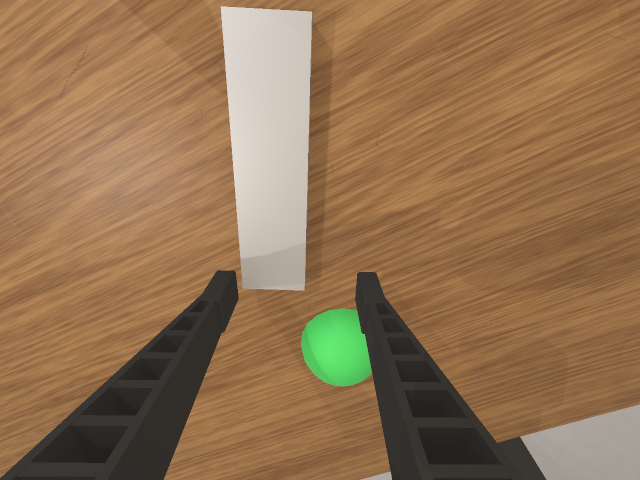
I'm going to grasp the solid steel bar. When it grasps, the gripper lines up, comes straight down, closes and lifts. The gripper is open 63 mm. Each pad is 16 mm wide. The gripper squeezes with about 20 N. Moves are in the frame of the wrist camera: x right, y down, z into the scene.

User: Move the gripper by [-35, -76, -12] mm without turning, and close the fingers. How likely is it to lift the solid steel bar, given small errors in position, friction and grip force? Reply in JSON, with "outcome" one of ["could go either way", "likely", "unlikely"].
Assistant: {"outcome": "unlikely"}
